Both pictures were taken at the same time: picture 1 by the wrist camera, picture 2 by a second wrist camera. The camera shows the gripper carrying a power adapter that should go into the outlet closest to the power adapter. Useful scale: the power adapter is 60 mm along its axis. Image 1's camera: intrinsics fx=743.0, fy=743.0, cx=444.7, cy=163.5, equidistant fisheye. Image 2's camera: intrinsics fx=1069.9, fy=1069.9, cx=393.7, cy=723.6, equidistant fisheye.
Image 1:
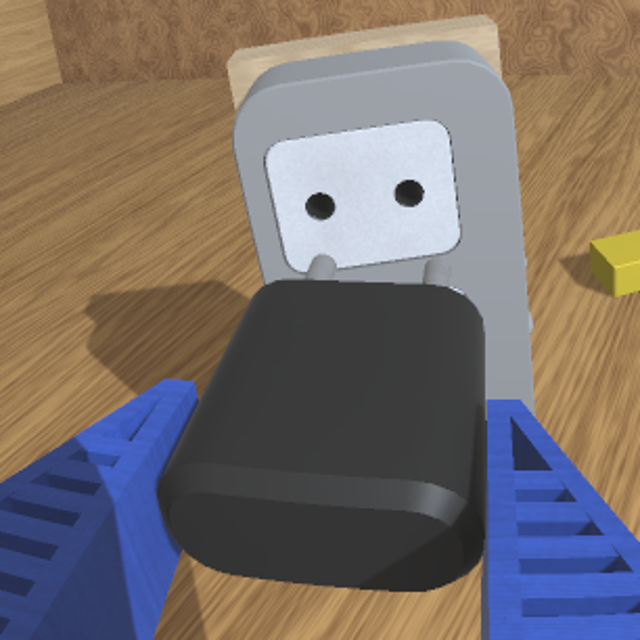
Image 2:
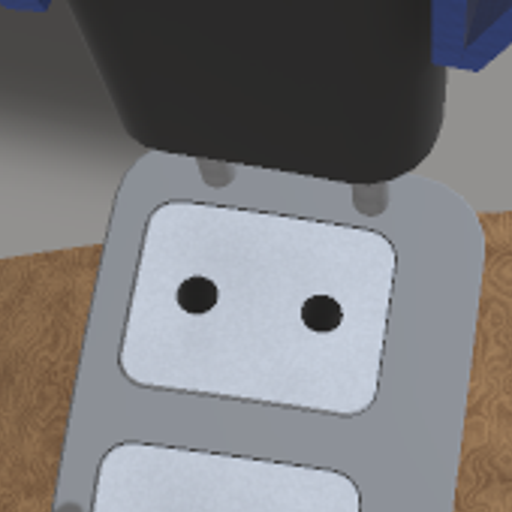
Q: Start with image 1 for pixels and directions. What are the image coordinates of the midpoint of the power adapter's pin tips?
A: (380, 266)
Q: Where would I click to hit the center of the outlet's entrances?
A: (364, 200)
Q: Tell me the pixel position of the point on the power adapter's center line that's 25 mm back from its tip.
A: (358, 353)
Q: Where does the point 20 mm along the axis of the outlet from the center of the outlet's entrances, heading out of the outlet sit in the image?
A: (367, 241)
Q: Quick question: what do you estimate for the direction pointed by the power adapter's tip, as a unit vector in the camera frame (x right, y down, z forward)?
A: [0.04, -0.36, 0.93]
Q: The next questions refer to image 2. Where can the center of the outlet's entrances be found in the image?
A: (259, 303)
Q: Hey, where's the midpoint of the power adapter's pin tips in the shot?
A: (294, 187)
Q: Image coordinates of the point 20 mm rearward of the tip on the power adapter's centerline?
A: (278, 99)
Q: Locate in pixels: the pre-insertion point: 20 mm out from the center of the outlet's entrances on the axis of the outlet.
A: (266, 251)
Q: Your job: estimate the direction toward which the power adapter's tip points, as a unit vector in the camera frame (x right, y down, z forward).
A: [0.00, 0.00, 1.00]
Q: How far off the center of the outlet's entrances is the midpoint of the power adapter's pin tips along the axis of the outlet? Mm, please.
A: 35.2 mm
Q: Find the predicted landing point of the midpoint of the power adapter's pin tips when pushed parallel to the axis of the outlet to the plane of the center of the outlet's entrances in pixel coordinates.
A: (276, 290)
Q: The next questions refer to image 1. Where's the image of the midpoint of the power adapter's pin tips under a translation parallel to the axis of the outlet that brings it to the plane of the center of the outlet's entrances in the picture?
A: (372, 187)
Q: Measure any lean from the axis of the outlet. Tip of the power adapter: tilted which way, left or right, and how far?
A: 10° to the right
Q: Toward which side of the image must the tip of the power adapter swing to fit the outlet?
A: Left
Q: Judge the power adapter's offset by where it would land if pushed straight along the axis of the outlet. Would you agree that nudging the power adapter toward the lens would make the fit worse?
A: Yes
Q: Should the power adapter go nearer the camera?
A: No
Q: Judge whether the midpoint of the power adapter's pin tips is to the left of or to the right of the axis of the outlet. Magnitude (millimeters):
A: 1.9 mm right
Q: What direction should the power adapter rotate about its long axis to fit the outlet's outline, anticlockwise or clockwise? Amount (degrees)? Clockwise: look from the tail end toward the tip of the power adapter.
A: 7 deg anticlockwise
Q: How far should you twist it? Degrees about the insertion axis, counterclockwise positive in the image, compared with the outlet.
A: +7
